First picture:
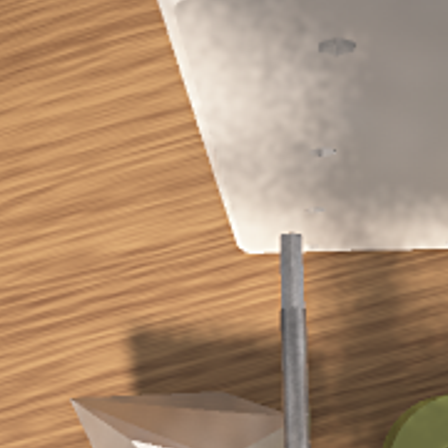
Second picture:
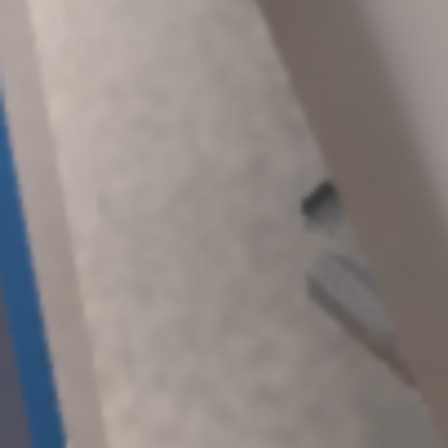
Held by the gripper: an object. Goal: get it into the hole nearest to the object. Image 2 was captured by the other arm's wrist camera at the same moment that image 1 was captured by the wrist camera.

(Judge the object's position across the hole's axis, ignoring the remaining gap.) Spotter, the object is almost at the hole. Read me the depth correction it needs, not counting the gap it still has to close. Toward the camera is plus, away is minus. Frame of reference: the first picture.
-1.4 mm
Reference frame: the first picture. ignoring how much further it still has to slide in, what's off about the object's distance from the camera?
it's too close
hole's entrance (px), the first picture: [323, 152]
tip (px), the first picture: [290, 235]
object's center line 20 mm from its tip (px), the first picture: [295, 385]
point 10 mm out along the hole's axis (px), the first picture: [325, 221]
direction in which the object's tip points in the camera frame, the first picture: [-0.03, -1.00, 0.07]
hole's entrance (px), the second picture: [328, 208]
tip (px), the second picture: [328, 276]
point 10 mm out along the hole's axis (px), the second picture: [390, 260]
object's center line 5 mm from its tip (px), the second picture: [361, 304]
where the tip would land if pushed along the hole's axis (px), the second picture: [256, 211]
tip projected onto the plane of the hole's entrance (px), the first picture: [287, 150]
